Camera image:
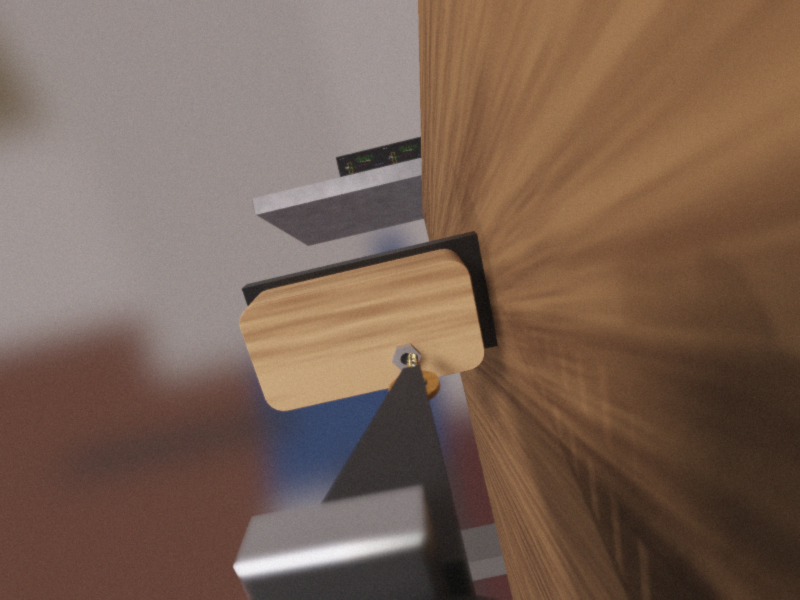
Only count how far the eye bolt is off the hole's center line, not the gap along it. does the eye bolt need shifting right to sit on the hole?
no
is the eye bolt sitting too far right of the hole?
yes
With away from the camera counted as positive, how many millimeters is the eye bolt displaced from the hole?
-4.0 mm
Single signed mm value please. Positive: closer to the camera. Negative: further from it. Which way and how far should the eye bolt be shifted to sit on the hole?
-4.0
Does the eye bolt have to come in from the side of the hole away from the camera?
No
